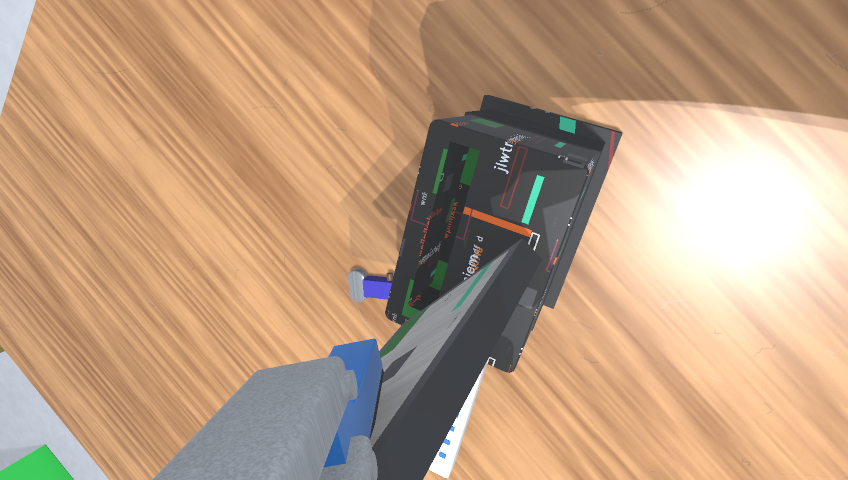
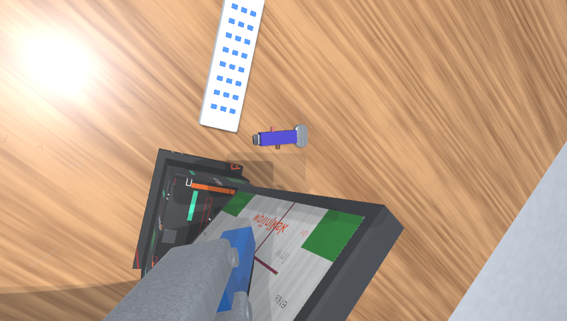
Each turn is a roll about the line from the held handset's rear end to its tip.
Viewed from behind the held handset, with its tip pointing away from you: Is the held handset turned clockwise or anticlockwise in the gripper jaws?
anticlockwise

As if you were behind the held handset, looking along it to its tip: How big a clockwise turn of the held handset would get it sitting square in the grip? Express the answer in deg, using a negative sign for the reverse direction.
31

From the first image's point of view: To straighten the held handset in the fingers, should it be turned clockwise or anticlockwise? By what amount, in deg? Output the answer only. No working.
31 degrees clockwise
